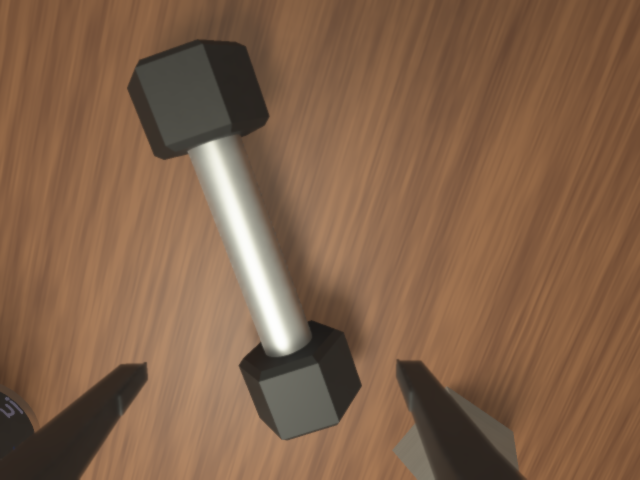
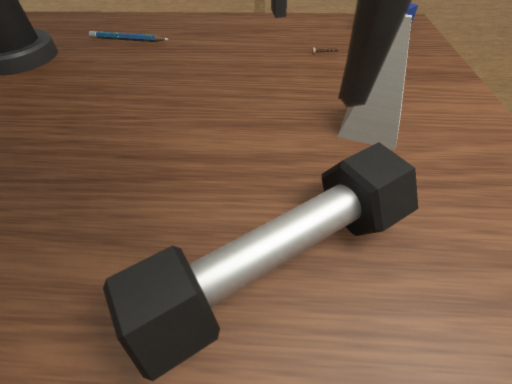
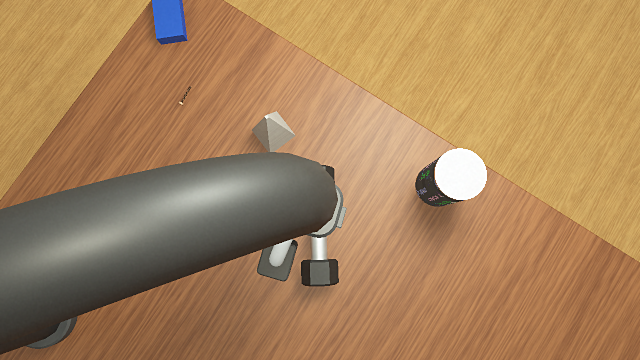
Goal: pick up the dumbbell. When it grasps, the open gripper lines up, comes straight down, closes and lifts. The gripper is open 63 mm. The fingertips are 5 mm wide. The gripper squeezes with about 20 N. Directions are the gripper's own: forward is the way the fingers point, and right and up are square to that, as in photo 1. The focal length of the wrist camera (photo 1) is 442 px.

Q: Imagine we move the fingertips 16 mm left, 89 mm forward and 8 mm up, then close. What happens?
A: It slips out of the fingers as they lift.

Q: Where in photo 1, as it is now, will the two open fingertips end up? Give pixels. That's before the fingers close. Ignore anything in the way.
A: (181, 255) and (323, 254)

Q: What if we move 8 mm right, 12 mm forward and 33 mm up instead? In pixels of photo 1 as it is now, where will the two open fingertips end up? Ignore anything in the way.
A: (185, 234) and (422, 233)

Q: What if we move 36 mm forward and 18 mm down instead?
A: (190, 366) and (374, 364)

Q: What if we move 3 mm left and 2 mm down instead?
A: (137, 377) and (385, 374)
